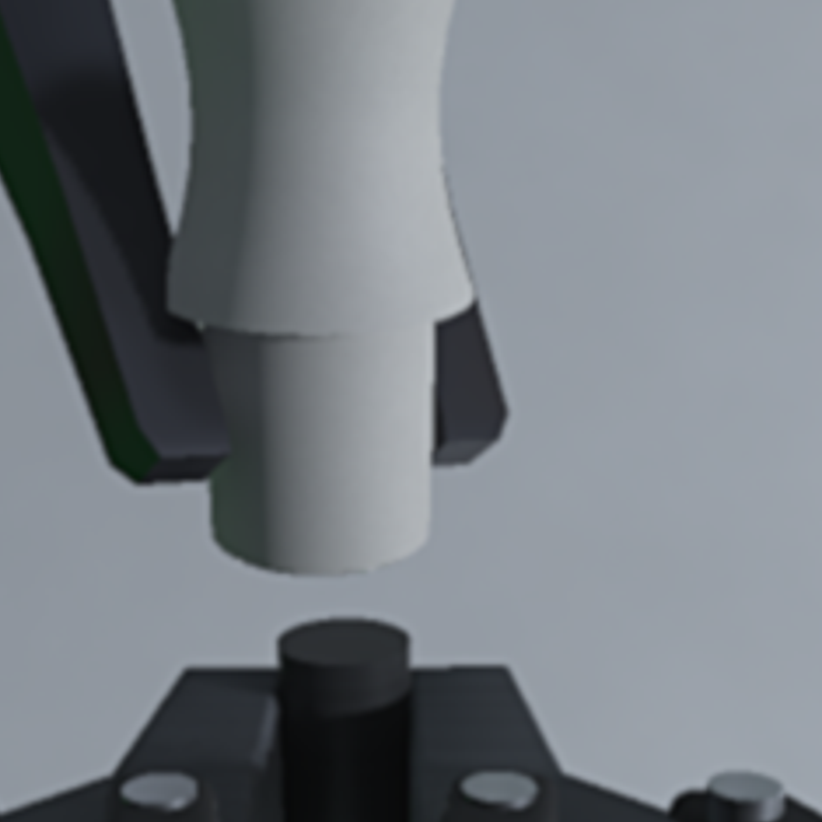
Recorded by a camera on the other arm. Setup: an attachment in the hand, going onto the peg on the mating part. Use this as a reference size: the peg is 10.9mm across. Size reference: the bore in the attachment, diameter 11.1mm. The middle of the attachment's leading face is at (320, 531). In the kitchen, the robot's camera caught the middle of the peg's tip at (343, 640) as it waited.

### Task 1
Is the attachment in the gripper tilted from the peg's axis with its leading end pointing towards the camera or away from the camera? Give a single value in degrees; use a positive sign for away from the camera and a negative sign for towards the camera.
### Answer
7
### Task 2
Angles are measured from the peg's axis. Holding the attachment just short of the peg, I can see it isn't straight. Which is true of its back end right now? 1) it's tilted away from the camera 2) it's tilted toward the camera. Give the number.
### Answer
2
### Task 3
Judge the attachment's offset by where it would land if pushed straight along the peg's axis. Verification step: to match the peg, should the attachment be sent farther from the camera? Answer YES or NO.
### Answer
YES
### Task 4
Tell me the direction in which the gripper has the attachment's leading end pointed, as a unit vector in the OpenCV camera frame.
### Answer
[0.00, 0.88, 0.47]
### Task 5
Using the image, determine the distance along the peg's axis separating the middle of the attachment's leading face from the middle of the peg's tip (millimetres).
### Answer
11.9 mm
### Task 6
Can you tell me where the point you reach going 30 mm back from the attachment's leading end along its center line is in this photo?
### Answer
(314, 86)
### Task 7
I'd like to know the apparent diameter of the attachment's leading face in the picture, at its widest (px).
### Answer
217 px
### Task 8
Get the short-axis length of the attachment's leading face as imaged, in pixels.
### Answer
86 px
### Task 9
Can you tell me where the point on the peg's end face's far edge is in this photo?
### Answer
(342, 617)
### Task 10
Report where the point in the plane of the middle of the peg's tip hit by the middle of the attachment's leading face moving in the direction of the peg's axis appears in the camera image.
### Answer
(323, 684)
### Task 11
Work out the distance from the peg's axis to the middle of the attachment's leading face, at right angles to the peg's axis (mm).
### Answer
9.5 mm
